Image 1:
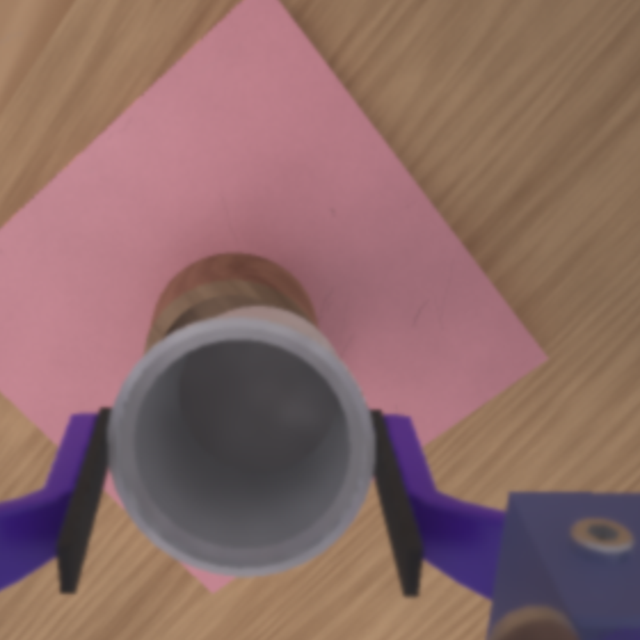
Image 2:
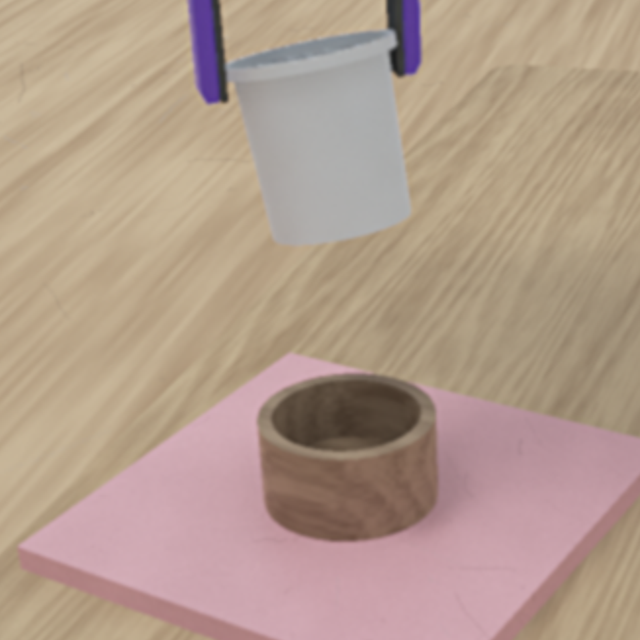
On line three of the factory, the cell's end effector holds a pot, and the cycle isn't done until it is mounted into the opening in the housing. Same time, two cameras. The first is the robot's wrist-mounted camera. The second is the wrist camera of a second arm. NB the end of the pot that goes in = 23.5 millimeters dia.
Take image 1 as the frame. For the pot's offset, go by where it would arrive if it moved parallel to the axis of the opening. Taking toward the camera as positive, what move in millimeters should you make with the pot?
-9.0 mm
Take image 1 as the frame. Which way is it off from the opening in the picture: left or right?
Right
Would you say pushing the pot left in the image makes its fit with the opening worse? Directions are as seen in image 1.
No
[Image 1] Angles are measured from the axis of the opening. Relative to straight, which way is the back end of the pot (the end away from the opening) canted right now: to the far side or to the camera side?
Camera side
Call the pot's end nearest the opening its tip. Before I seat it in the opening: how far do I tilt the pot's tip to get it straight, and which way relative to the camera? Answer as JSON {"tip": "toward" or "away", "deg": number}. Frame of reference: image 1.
{"tip": "toward", "deg": 12}
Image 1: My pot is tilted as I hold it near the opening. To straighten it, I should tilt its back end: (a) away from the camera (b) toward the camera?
a
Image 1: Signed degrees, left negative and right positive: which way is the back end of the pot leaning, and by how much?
-5°
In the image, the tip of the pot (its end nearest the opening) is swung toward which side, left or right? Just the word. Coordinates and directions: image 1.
right
